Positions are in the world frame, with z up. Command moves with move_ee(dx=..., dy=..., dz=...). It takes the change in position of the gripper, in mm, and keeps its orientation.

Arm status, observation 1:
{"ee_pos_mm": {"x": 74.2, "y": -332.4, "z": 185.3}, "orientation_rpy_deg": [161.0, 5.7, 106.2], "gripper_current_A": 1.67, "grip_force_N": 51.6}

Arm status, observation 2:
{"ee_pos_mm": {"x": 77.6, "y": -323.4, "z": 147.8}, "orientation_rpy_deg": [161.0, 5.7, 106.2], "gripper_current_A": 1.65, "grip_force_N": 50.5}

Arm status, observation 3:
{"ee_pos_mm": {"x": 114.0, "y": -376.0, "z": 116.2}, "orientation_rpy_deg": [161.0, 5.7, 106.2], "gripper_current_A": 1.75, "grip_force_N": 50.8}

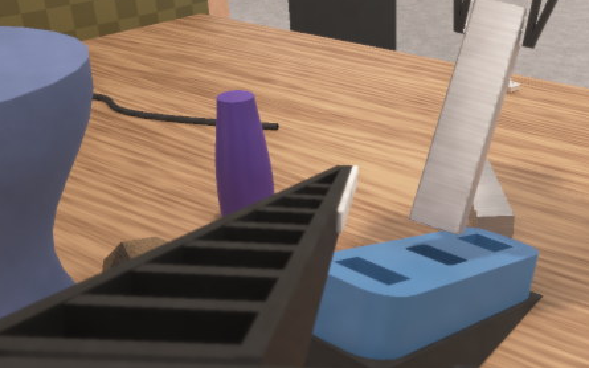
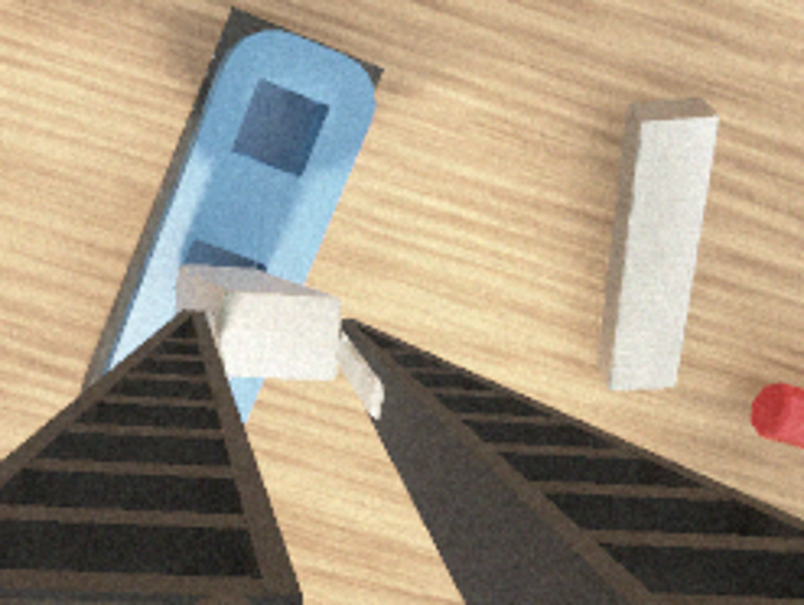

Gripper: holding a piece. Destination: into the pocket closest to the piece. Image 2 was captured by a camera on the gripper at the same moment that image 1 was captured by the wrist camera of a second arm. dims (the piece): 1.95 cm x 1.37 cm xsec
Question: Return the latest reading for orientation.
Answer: [161.0, 5.7, 106.2]
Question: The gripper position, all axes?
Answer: {"x": 114.0, "y": -376.0, "z": 116.2}
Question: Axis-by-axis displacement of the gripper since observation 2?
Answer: {"x": 36.4, "y": -52.6, "z": -31.6}
